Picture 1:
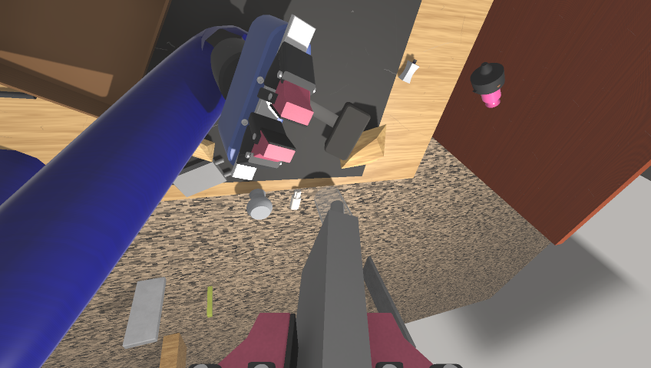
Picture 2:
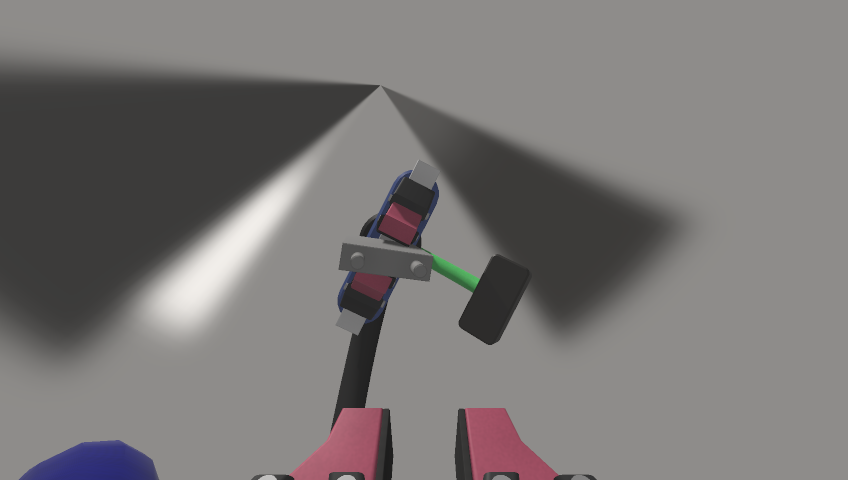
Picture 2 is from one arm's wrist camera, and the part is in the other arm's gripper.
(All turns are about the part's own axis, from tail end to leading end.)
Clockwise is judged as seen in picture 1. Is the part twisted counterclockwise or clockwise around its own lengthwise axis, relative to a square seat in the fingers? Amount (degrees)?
clockwise, 17°

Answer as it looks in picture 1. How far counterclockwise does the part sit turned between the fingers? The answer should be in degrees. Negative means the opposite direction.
-17

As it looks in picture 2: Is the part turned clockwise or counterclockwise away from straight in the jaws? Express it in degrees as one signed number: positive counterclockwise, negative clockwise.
17
